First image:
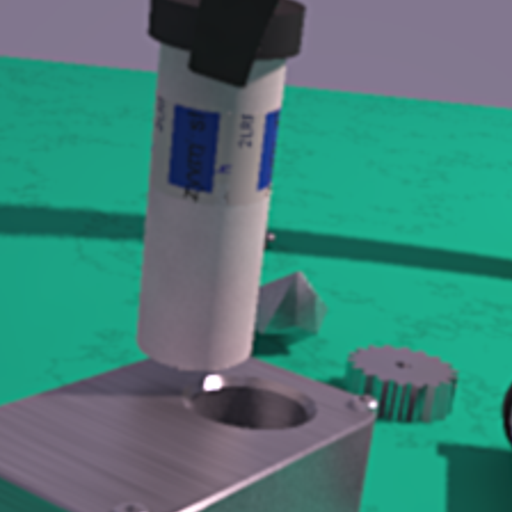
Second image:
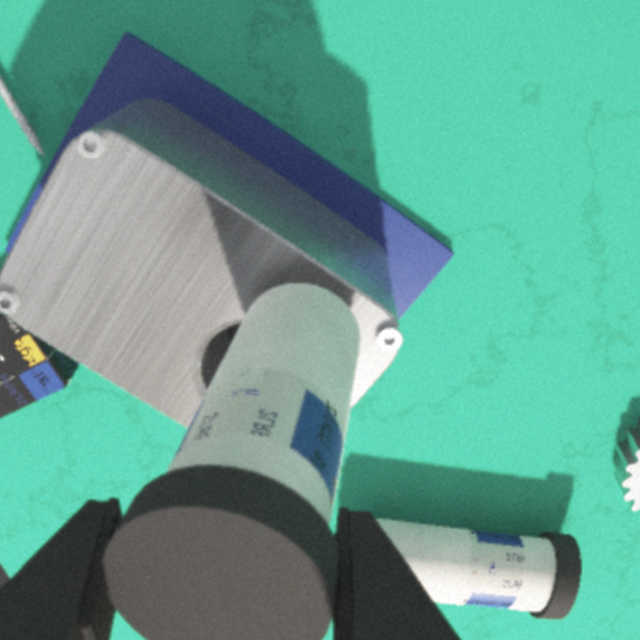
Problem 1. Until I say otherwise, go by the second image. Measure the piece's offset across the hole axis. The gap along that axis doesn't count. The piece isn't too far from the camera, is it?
No, it isn't.

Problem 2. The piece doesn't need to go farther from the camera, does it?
Yes, it does.

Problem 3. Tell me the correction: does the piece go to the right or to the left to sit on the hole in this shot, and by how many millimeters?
To the left, 10.0 millimeters

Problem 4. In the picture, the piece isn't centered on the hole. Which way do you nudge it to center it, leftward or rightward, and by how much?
Leftward, 10.0 mm

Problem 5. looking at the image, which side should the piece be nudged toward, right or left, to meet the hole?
left

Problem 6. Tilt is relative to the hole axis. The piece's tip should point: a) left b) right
a

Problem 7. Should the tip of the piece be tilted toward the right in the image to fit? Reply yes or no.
no

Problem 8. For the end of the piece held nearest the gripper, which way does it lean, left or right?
left
